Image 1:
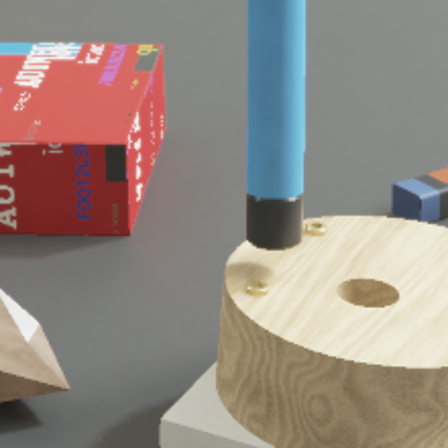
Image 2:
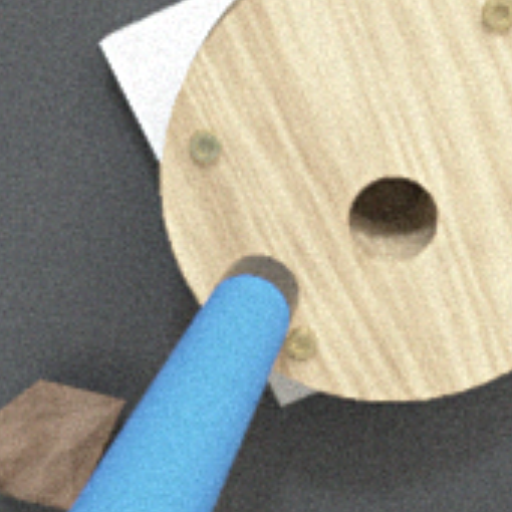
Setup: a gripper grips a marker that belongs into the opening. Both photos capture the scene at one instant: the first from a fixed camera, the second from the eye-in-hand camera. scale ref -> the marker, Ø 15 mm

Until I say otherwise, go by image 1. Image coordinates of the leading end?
(274, 242)

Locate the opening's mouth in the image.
(368, 292)

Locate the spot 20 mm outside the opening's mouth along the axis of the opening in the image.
(376, 224)

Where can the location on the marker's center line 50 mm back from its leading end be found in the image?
(276, 59)

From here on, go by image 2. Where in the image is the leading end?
(260, 292)

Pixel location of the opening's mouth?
(393, 219)

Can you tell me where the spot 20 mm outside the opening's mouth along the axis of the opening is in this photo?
(402, 249)

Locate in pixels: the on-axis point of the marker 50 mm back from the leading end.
(206, 392)

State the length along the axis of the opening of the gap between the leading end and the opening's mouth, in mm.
7.7 mm

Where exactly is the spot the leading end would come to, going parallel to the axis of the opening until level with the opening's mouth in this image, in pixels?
(260, 279)

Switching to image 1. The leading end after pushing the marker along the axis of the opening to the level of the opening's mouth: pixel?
(272, 268)

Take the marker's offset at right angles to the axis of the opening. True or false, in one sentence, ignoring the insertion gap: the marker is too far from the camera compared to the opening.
True, it is too far from the camera.

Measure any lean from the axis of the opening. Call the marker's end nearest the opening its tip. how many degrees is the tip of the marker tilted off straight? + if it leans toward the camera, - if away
+6°

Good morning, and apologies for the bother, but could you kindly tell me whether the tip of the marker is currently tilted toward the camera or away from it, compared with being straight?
Toward

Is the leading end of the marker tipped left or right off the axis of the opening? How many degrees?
Right, 5°

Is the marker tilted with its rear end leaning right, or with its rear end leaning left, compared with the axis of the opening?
Left

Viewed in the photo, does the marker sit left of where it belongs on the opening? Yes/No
Yes

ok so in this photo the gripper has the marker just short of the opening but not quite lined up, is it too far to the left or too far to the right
too far to the left

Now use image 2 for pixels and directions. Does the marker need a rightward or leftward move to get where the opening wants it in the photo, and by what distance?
Rightward, 25.9 mm

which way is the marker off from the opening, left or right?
left
